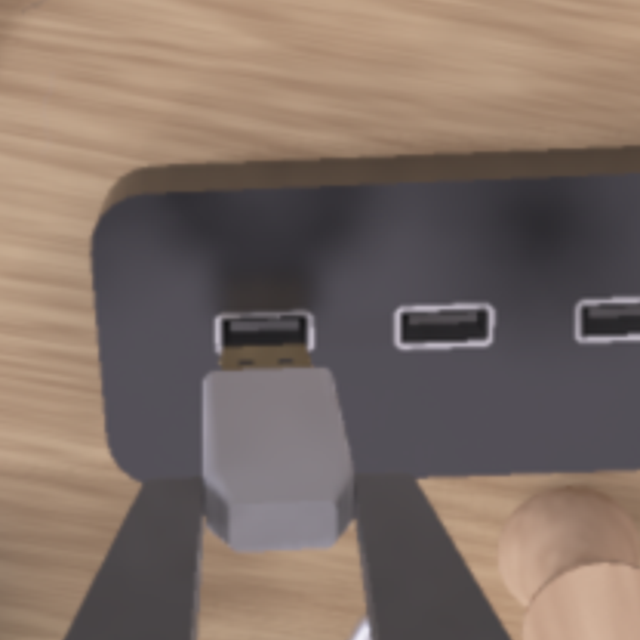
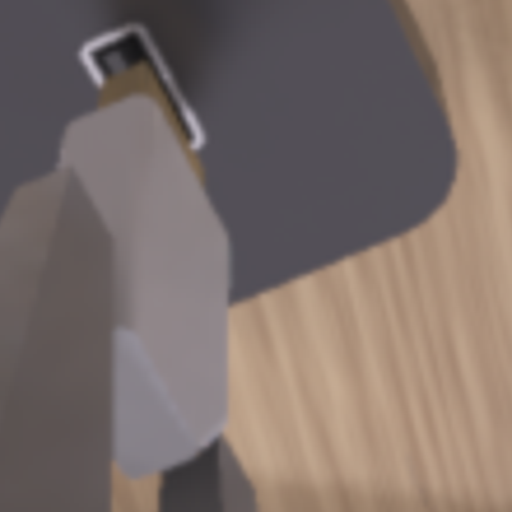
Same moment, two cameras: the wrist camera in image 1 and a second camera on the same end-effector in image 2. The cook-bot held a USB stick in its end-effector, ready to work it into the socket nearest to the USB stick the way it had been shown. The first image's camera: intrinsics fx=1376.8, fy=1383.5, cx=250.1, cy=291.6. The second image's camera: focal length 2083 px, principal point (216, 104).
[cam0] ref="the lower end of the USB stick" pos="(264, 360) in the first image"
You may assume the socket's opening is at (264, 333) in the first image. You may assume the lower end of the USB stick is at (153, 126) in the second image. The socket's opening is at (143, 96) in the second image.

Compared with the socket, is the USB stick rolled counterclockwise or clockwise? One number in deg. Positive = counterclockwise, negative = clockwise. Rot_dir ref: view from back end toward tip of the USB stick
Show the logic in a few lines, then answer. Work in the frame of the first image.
Across its tip, its midline runs from (220, 362) to (308, 359)
Matched to the socket, that would run from (220, 363) to (308, 358)
So it's rolled about 1° clockwise
Final answer: -1
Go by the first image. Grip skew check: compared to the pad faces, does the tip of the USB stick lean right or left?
Left
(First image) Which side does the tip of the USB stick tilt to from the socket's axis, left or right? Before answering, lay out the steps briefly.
Tip at (264, 360)
30 mm back along its center line: (275, 462)
If it were straight, that would be at (266, 462)
The difference has a component of 9.3 px right
At about 8.58 px/mm, that's 9.3 / 8.58 = 1.1 mm
Its back end leans asin(1.1 / 30) = 2° that way, so its tip points left
Final answer: Left
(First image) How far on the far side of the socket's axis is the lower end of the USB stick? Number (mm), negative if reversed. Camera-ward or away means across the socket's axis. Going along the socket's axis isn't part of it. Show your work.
The first image: tip at (264, 360), socket at (264, 333)
The second image: tip at (153, 126), socket at (143, 96)
Let g be the gap along the axis, d the offset away from the first image's camera, and s the offset to the right in the first image
s ≈ -0.1 mm
In the first image it looks 3.7 mm out along the axis: 0.37 g + 0.93 d = 3.7
In the second image it looks 2.6 mm out along the axis: 0.44 g - 0.43 d - 0.79 s = 2.6
Solving: g = 6.9 mm, d = 1.2 mm
Final answer: 1.2
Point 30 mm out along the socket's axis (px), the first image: (266, 426)
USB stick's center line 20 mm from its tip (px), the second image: (144, 233)
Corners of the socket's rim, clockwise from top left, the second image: (86, 51), (136, 28), (198, 140), (149, 162)
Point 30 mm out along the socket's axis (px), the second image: (133, 265)
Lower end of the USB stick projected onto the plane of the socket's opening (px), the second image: (155, 92)
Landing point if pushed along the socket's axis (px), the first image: (264, 341)
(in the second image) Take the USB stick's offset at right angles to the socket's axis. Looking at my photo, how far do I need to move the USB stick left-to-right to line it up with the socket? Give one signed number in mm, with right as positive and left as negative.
-1.1 mm
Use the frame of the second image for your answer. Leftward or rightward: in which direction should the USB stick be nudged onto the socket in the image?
Leftward
